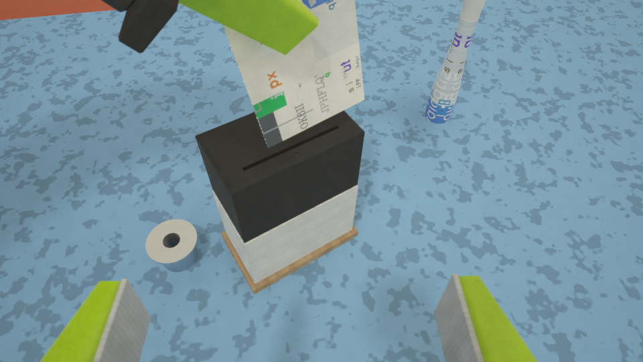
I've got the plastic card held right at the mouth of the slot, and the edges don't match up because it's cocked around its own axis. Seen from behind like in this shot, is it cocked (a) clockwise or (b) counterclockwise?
a
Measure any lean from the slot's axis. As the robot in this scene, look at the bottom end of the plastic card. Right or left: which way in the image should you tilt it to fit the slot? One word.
left
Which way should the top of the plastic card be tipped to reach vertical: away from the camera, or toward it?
toward
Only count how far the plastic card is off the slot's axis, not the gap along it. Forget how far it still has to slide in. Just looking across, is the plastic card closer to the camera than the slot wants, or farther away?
farther away
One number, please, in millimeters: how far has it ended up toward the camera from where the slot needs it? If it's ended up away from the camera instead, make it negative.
-4.3 mm
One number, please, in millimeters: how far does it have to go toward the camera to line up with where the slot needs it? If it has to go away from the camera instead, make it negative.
+4.3 mm
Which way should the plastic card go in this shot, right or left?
It should go left.
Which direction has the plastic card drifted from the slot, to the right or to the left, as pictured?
It has drifted to the right.
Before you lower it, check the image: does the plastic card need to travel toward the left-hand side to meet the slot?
Yes
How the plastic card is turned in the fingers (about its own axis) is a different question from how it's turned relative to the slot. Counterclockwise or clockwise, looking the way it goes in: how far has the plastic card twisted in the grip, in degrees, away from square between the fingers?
counterclockwise, 24 degrees
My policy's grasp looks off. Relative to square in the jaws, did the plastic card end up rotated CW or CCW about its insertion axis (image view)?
CCW
